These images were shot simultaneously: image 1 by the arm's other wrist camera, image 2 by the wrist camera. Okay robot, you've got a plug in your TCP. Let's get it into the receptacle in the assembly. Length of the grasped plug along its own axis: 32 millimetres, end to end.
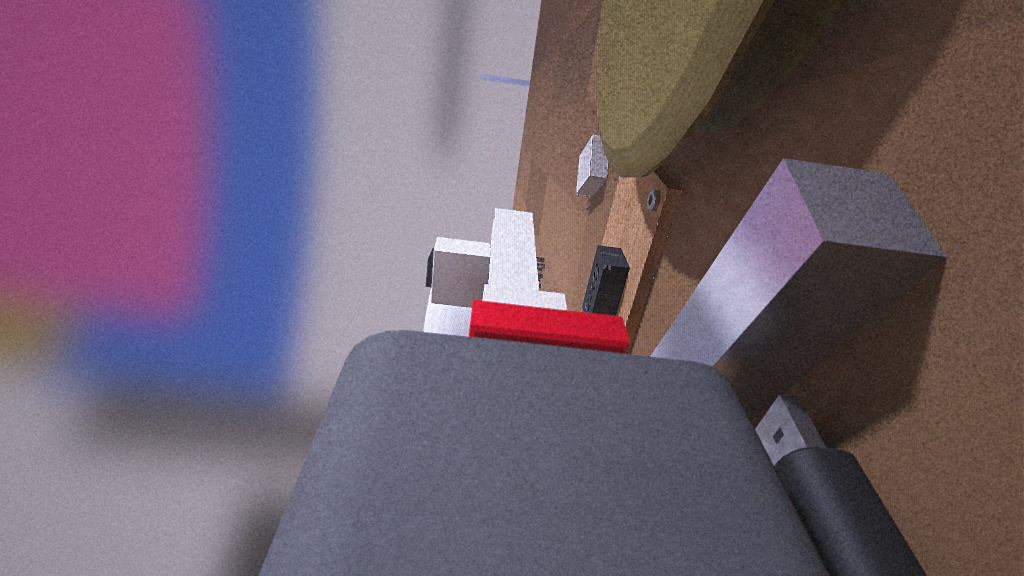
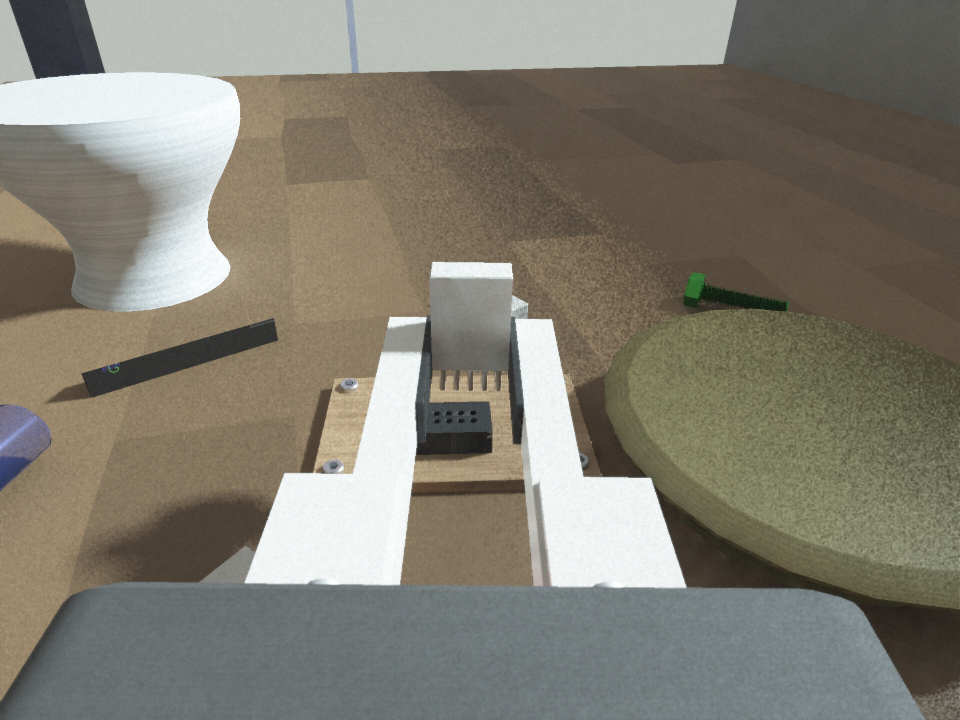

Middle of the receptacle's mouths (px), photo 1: (592, 287)
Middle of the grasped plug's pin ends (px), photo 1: (540, 282)
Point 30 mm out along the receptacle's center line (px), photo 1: (502, 276)
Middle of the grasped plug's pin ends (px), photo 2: (470, 385)
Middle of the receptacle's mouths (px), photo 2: (448, 416)
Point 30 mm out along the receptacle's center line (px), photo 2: (447, 326)
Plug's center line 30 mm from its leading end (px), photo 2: (471, 278)
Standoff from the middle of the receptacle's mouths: 19.1 mm
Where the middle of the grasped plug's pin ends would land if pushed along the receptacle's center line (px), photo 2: (469, 442)
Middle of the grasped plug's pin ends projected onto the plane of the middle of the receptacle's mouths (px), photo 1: (601, 290)
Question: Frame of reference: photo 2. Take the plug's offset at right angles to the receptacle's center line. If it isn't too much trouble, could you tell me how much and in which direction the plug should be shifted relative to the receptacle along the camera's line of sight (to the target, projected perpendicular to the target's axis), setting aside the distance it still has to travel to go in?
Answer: 10.9 mm away from the camera
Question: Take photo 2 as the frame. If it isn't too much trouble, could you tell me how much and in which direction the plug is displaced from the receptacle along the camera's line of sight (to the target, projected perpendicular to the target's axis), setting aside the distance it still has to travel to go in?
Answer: 10.9 mm toward the camera
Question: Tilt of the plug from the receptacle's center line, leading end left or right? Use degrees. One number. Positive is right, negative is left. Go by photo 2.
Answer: 0.2
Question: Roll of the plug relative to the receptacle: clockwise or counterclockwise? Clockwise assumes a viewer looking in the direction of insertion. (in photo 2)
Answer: Clockwise
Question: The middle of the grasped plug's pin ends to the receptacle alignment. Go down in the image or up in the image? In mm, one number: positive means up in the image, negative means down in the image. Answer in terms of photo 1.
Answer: 0.6
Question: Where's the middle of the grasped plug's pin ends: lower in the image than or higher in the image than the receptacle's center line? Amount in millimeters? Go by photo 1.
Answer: Lower, 0.6 mm
